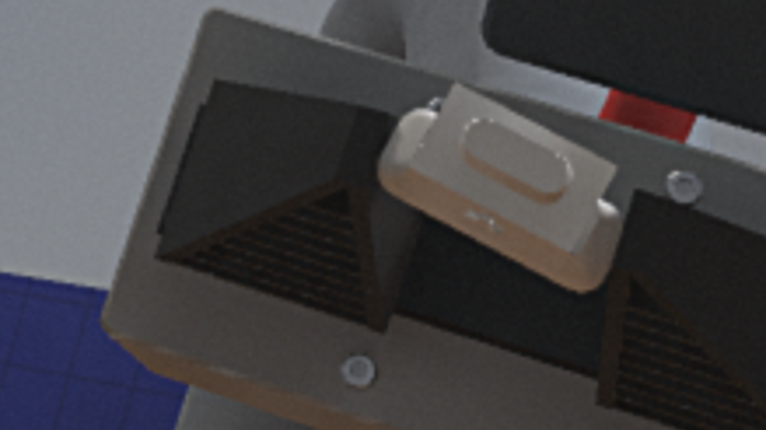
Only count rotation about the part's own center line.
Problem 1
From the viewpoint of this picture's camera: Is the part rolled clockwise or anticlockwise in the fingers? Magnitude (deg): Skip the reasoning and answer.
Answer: 10° clockwise
